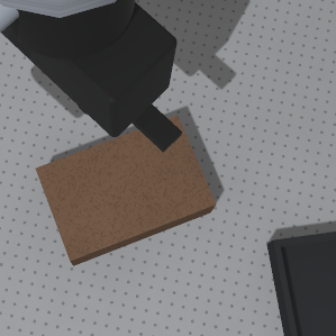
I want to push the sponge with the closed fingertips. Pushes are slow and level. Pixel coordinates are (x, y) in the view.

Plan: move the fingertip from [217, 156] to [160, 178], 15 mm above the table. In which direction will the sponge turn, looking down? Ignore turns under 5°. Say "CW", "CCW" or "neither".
neither
